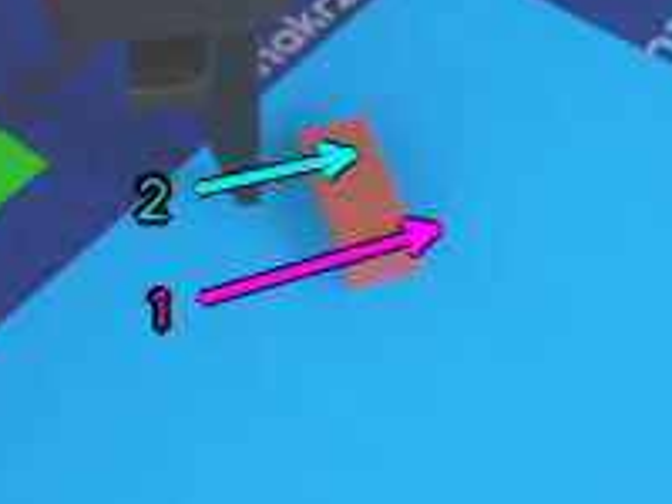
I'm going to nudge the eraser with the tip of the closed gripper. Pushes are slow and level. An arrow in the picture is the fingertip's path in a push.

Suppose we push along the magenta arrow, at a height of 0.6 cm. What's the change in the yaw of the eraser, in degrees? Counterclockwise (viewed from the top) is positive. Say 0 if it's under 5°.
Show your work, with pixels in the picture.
The push goes from (204, 298) to (435, 229).
In the picture, it goes mostly right.
The center of mass is at (357, 199).
The push's line passes below the center of mass.
Pushing right, below the center of mass, turns it counterclockwise.
Answer: 52
